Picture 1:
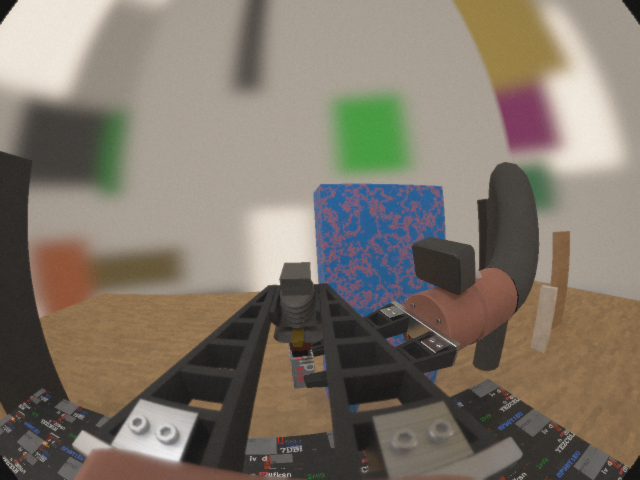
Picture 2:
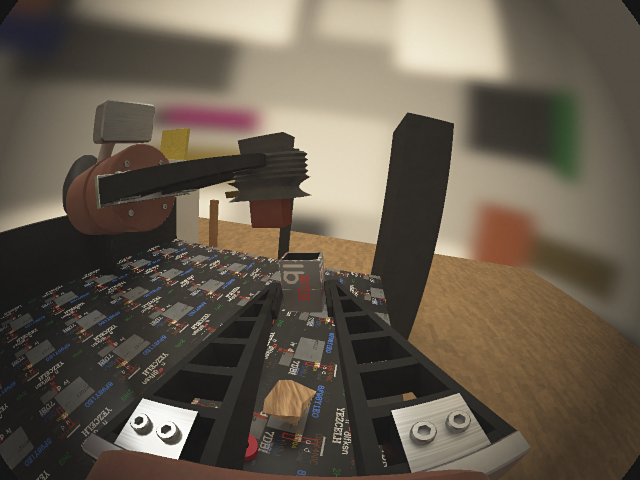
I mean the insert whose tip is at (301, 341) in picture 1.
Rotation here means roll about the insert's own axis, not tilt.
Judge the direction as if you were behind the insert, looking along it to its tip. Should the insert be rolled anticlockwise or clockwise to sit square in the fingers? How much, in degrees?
0°
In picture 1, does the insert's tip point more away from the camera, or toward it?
Away
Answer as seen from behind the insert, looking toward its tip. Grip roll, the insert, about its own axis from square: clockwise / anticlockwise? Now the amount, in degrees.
0°
